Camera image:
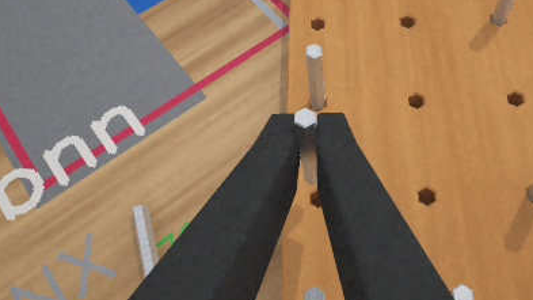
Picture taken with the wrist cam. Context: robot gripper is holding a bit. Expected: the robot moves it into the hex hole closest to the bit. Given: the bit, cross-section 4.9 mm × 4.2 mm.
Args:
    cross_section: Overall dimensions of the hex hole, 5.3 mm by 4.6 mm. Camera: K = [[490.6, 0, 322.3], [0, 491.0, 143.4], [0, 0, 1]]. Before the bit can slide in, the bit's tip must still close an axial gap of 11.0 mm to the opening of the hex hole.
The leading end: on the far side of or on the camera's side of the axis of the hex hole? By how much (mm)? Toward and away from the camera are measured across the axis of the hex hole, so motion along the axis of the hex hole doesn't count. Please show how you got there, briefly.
Leading end at (312, 177), hex hole at (318, 198)
Gap along the axis ≈ 11.0 mm
Pushed straight in, it lands at (314, 192)
Its miss has a component of 5.8 px away from the camera
Scale that way ≈ 3.33 px/mm
Offset = 5.8 / 3.33 = 1.7 mm
=> far side, 1.7 mm
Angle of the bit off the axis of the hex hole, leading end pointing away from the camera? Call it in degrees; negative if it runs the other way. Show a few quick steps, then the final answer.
Leading end at (312, 177)
30 mm back along its center line: (305, 122)
If it were straight, that would be at (306, 121)
The difference has a component of 0.1 px away from the camera
At about 4.18 px/mm, that's 0.1 / 4.18 = 0.0 mm
Its rear end leans asin(0.0 / 30) = 0° that way
=> 0
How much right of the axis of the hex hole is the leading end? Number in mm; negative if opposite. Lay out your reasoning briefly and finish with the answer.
Leading end at (312, 177), hex hole at (318, 198)
Gap along the axis ≈ 11.0 mm
Pushed straight in, it lands at (314, 192)
Its miss has a component of 2.8 px left
Scale that way ≈ 3.54 px/mm
Offset = 2.8 / 3.54 = 0.8 mm
=> -0.8
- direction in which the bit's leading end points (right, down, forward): [0.03, 0.45, 0.89]
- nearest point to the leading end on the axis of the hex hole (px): (316, 183)
